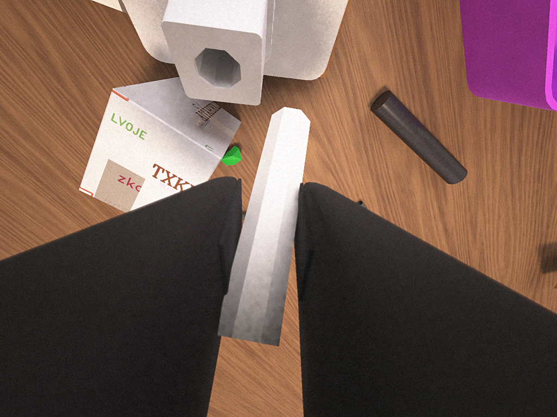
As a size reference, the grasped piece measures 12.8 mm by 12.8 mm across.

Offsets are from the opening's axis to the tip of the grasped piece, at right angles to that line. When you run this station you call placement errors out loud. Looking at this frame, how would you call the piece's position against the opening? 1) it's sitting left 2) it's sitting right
2
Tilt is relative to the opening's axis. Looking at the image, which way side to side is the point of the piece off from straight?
Right
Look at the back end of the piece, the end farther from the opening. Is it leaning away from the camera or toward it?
Toward it
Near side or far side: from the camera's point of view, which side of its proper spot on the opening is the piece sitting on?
Far side
